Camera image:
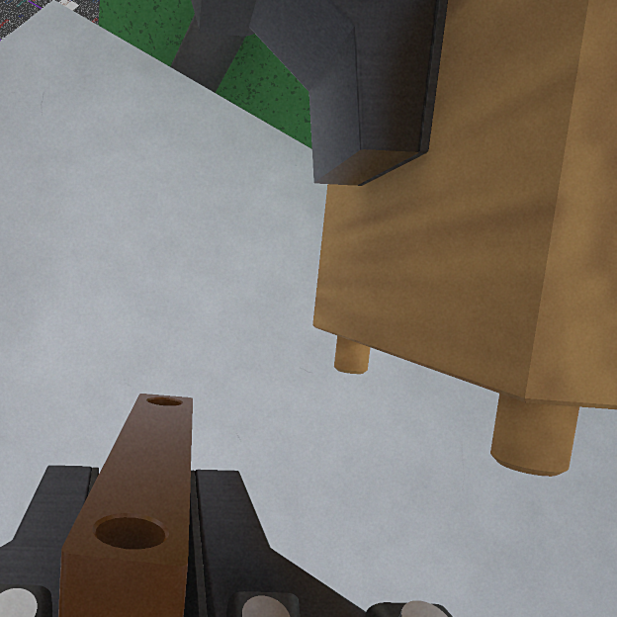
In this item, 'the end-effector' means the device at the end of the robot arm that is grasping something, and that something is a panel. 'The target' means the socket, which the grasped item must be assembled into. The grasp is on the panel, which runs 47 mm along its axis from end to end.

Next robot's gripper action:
Shift the panel 31 mm to the left and 11 mm nearer to the camera. Then push it straight in.
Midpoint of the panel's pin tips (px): [408, 403]
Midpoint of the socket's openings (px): [153, 443]
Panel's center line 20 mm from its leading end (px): [429, 246]
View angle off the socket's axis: 72.5°
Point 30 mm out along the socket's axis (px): [170, 199]
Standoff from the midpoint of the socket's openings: 7 mm
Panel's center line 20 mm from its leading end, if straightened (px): [429, 246]
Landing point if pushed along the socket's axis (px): [401, 453]
